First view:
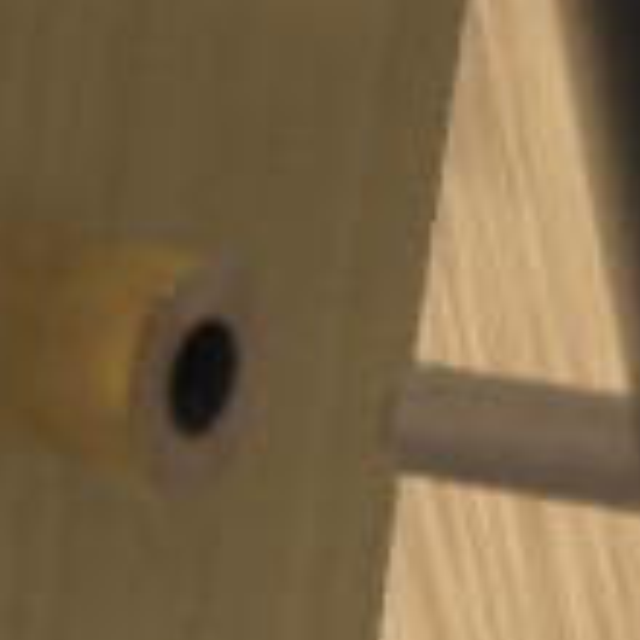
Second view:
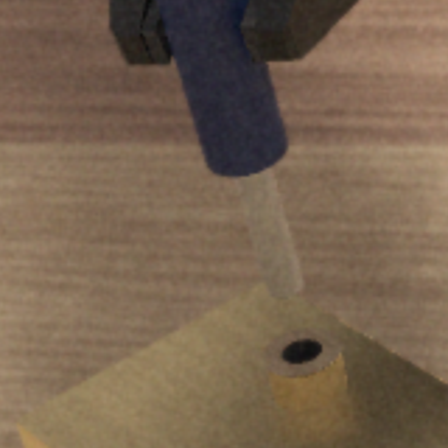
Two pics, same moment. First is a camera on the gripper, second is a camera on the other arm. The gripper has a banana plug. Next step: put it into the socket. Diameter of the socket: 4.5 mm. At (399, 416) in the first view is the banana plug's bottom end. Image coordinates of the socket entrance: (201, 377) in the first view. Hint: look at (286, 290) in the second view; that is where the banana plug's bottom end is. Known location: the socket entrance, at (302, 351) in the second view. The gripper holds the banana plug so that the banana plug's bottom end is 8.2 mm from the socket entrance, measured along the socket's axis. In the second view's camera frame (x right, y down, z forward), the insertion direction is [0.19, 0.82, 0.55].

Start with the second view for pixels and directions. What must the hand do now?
Swing the banana plug's back end 2 degrees right and 5 degrees farther from the camera, pivoting on its tip. Then guide it straight in.
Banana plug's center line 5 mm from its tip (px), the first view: (529, 438)
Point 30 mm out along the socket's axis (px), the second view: (245, 106)
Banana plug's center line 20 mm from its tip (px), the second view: (242, 135)
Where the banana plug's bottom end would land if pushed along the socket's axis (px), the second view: (301, 354)
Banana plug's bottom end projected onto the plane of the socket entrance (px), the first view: (208, 368)
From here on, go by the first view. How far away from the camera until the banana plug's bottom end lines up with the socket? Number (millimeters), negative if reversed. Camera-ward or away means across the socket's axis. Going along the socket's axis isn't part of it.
0
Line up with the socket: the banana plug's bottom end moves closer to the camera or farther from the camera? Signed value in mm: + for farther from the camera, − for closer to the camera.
0
